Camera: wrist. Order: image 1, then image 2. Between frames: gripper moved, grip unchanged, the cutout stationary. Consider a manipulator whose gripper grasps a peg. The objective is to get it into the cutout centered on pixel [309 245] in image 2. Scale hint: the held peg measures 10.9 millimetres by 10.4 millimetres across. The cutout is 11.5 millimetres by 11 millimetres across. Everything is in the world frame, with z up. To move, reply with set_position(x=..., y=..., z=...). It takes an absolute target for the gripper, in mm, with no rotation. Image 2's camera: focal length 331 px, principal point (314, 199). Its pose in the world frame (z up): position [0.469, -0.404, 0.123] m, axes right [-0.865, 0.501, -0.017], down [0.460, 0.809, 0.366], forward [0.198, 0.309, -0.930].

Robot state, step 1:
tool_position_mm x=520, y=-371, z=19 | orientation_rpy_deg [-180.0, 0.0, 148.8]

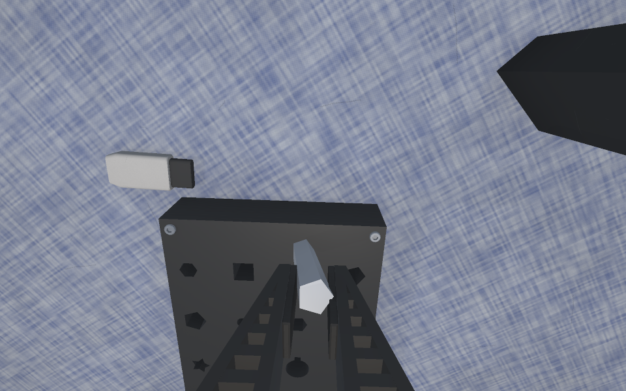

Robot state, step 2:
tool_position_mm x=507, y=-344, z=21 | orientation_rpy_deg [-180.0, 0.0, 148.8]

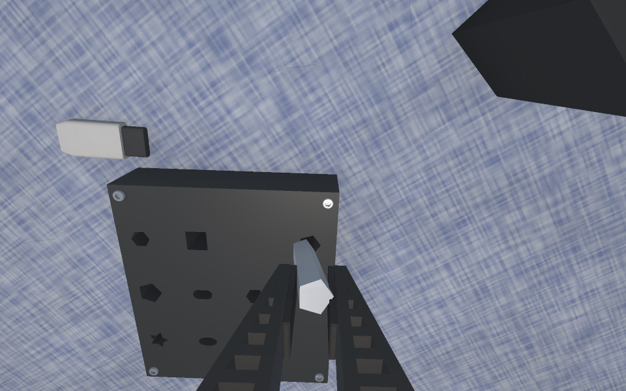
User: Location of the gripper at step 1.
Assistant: x=520, y=-371, z=19
